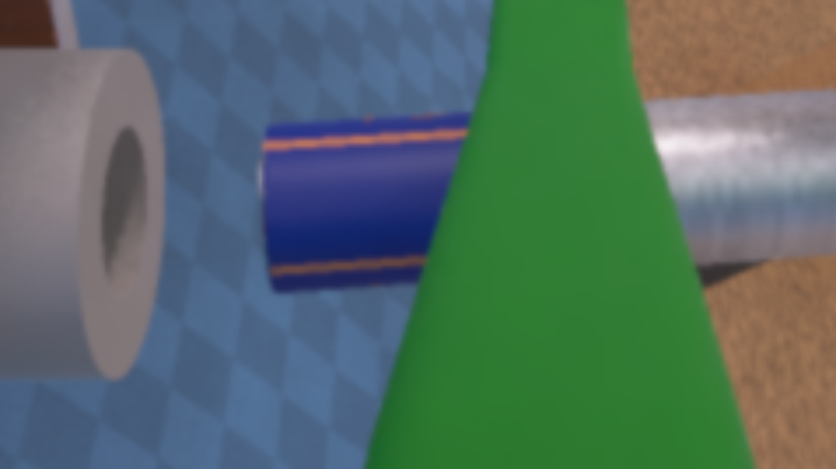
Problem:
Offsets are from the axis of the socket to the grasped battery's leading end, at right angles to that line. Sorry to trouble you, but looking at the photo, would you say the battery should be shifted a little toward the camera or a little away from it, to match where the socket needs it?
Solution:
away

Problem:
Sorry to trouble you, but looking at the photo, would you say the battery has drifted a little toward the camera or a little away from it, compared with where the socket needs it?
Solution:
toward

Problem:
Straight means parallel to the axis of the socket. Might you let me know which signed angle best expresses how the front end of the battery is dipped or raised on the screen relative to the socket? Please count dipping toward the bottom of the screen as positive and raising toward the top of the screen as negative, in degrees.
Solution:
+4°

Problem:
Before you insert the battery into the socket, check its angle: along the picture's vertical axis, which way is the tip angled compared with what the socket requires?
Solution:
Down

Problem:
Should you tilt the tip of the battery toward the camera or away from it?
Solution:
away
